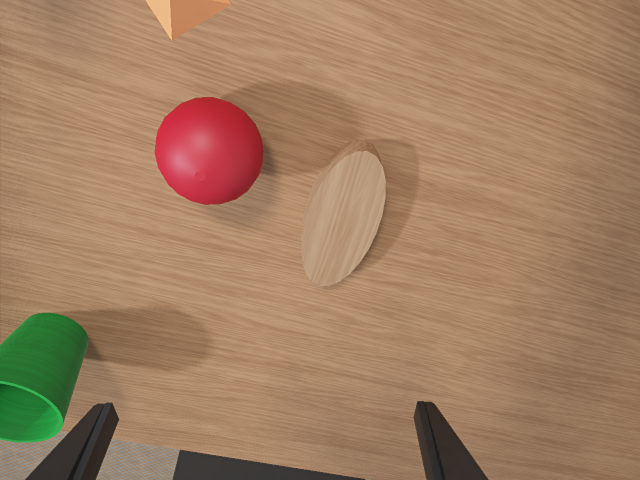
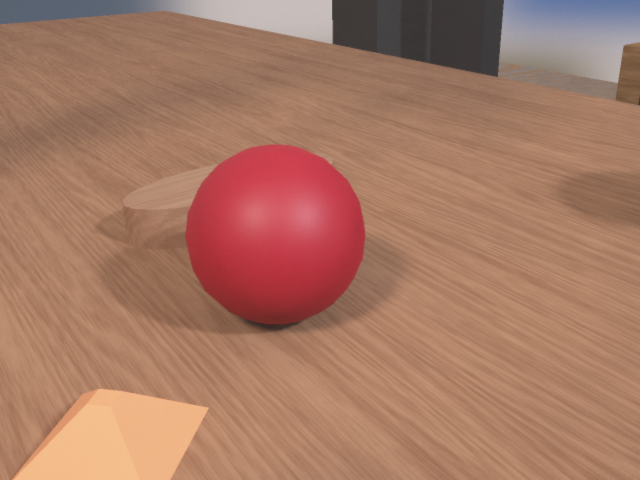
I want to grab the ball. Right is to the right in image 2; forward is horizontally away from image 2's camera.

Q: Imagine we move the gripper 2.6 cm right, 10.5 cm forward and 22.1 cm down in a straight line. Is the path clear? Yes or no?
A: No
